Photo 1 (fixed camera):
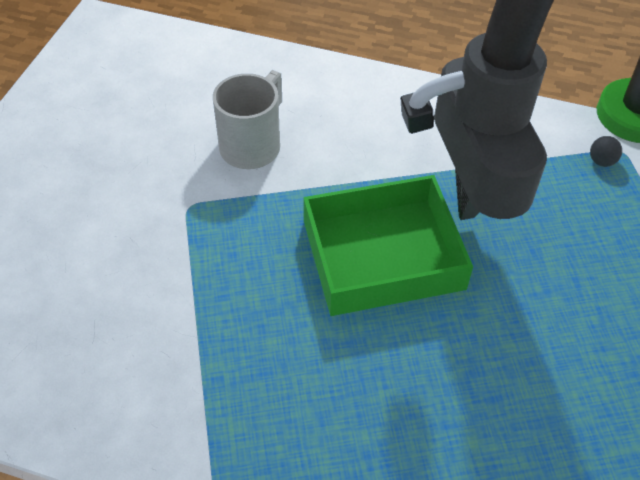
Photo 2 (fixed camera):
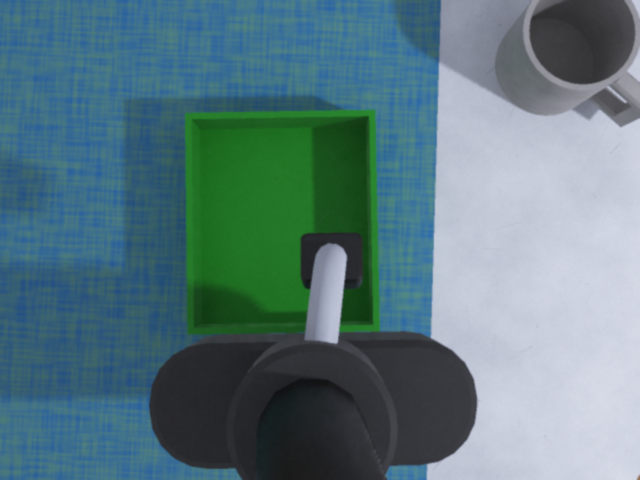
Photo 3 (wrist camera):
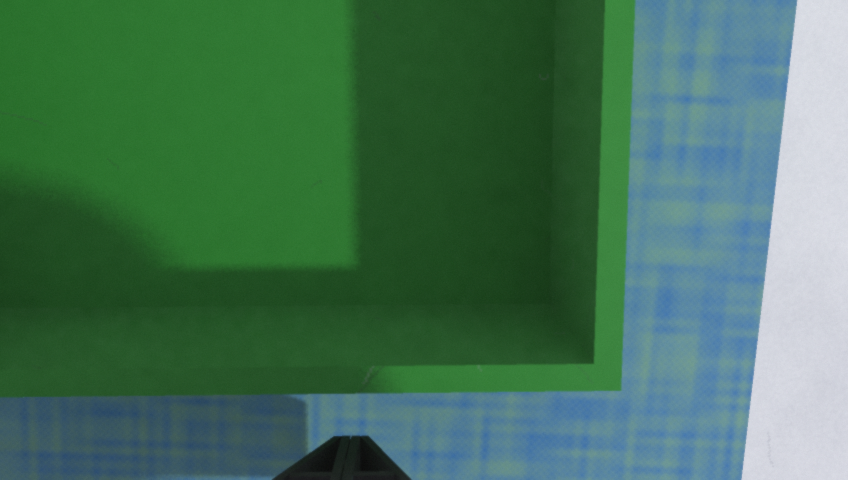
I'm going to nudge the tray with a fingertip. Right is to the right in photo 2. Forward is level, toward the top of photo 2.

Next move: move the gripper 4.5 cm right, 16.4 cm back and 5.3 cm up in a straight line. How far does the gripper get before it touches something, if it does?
All the way
